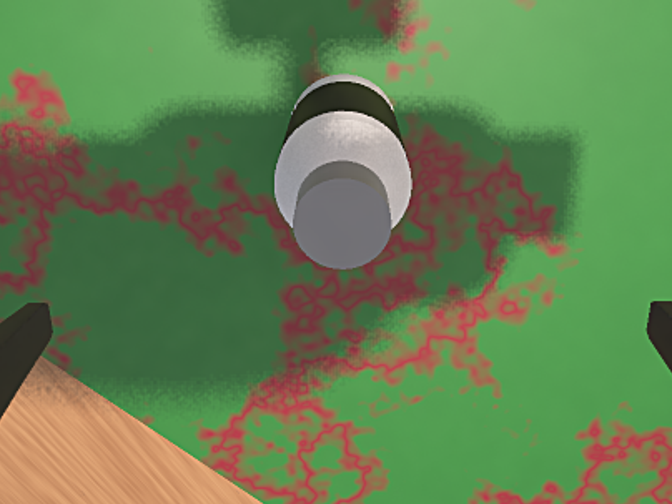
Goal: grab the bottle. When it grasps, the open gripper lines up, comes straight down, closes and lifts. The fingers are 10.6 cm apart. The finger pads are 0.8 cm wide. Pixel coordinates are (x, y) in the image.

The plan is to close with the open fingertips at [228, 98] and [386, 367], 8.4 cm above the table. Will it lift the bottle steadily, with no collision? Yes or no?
No
